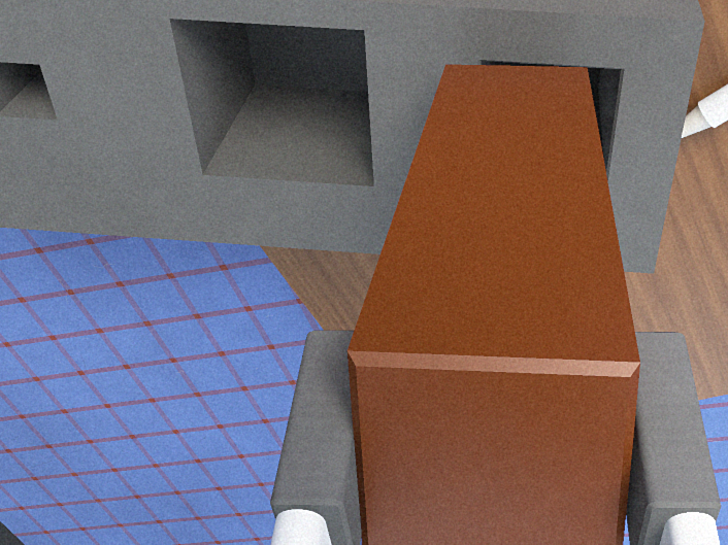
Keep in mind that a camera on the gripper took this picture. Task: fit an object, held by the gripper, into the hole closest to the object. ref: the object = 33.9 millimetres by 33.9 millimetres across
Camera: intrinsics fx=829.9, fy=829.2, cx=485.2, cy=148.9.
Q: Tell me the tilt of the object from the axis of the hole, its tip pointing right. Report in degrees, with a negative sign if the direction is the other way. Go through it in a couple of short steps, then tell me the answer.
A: Tip at (514, 129)
50 mm back along its center line: (508, 225)
If it were straight, that would be at (504, 268)
The difference has a component of 2.5 px right
At about 5.08 px/mm, that's 2.5 / 5.08 = 0.5 mm
Its back end leans asin(0.5 / 50) = 1° that way, so its tip points left
Answer: -1
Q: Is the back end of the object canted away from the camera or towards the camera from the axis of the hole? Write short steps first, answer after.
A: If it were straight, the object would be seen about 34° from end-on
It's seen about 22° from end-on
Its back end leans 34 - 22 = 12° towards the camera, so its tip points away from the camera
Answer: towards
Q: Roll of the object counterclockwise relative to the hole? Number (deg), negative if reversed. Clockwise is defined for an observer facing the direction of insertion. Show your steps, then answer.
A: Across its tip, its midline runs from (451, 128) to (578, 131)
Matched to the hole, that would run from (451, 125) to (578, 133)
So it's rolled about 2° counterclockwise
Answer: +2
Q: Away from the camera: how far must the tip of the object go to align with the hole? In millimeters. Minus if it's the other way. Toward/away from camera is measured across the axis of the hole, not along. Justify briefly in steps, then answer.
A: Tip at (514, 129), hole at (545, 124)
Gap along the axis ≈ 9.8 mm
Pushed straight in, it lands at (516, 108)
Its miss has a component of 14.9 px towards the camera
Scale that way ≈ 3.22 px/mm
Offset = 14.9 / 3.22 = 4.6 mm
Answer: +4.6
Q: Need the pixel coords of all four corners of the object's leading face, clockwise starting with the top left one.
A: (451, 67), (581, 70), (575, 188), (452, 184)
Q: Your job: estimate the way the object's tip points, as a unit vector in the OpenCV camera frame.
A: [0.06, -0.39, 0.92]
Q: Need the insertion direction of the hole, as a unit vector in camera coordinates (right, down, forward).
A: [0.07, -0.58, 0.81]
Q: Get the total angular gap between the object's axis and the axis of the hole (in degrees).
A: 12
